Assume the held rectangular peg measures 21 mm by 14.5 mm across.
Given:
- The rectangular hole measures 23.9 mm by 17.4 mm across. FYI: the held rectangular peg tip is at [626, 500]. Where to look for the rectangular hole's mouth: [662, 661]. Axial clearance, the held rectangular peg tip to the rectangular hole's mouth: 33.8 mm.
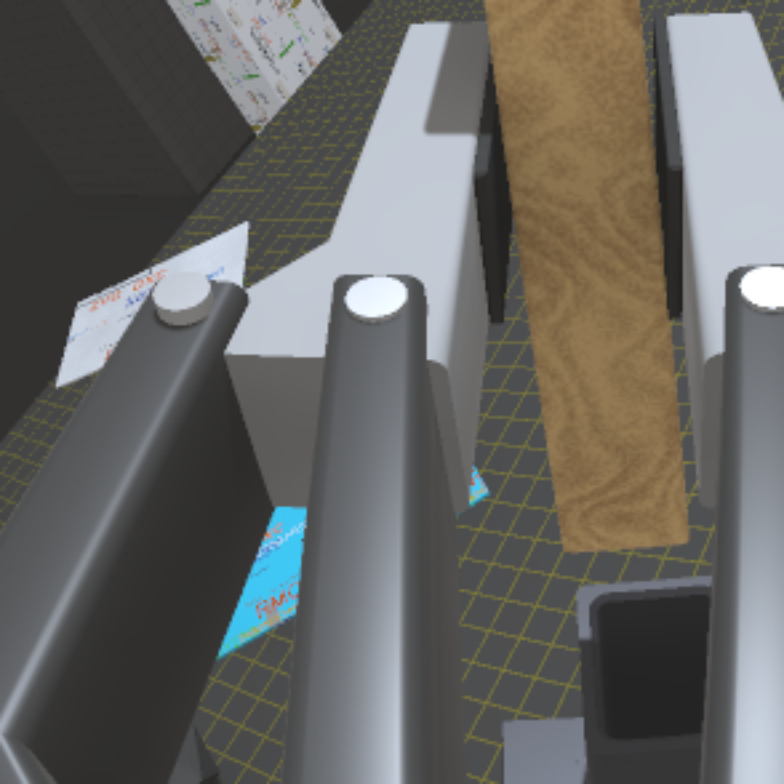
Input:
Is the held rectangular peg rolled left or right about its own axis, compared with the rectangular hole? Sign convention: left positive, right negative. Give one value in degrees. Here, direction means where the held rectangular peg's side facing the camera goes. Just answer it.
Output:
3.1
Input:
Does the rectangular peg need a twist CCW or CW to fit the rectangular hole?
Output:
It needs a 3.1° twist CCW.
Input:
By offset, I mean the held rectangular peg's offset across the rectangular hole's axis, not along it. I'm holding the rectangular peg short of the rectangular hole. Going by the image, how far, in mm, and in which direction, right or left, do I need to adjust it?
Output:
5 mm, right
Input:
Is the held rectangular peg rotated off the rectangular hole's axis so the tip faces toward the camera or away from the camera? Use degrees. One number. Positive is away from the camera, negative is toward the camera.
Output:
-13.0
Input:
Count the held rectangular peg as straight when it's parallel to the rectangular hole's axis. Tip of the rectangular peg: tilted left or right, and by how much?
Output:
Right by 4.3°
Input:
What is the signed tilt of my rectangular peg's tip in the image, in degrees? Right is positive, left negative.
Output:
4.3°
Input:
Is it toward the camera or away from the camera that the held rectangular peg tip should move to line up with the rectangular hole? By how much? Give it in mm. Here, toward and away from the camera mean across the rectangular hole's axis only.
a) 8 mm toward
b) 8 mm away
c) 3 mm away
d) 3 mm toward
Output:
d
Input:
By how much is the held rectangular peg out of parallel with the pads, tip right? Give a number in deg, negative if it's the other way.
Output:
4.0
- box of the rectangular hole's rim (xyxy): [595, 589, 736, 738]
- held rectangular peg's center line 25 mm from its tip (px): [606, 329]
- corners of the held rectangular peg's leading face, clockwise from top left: [576, 459], [675, 451], [682, 545], [572, 554]
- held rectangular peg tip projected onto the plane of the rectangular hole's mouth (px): [629, 642]
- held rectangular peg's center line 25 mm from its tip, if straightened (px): [622, 359]
